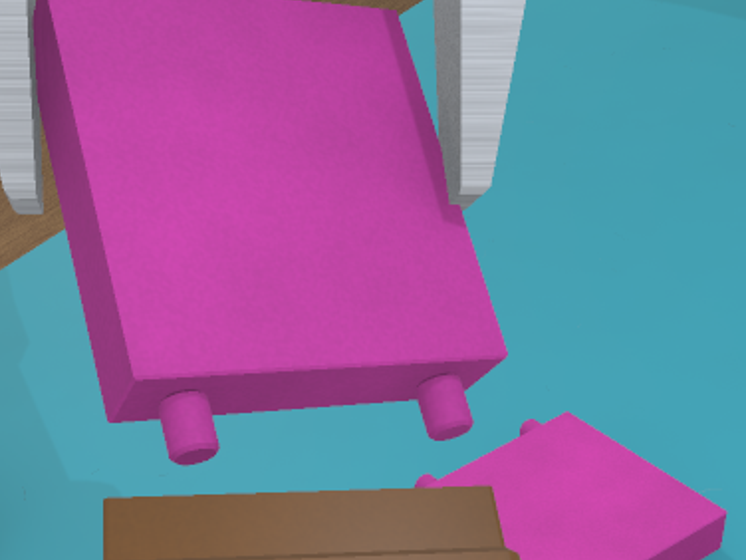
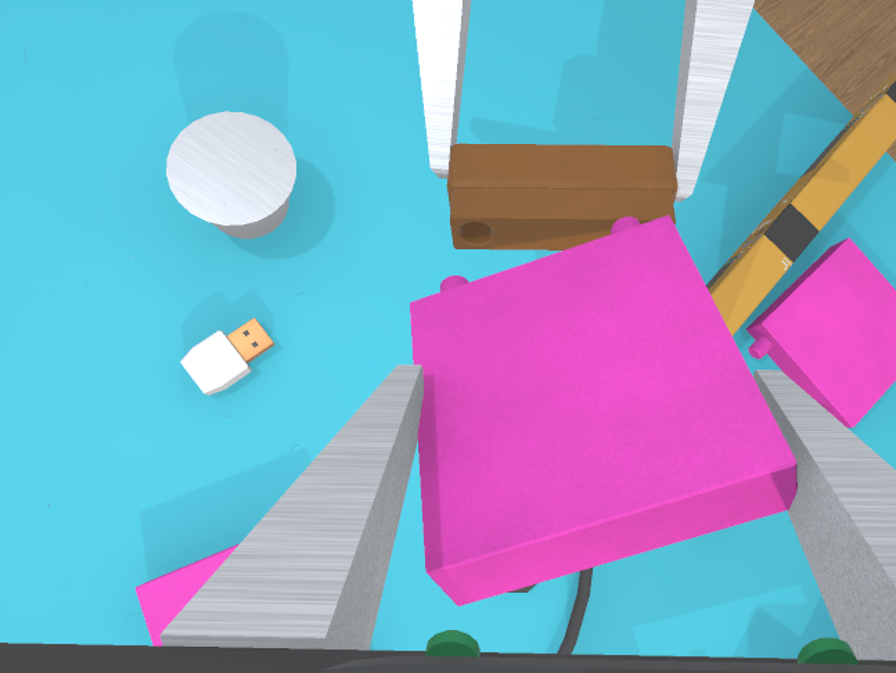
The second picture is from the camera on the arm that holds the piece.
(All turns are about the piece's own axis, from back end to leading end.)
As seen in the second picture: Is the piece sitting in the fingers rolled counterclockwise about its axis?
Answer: yes

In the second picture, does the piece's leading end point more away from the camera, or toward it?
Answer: away

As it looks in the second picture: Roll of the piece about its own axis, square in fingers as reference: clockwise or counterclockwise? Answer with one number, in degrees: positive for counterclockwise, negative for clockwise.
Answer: 17

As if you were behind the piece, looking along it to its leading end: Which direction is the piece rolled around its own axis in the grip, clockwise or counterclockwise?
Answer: counterclockwise

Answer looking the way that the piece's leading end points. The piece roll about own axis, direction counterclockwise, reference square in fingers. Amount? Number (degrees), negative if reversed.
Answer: 17
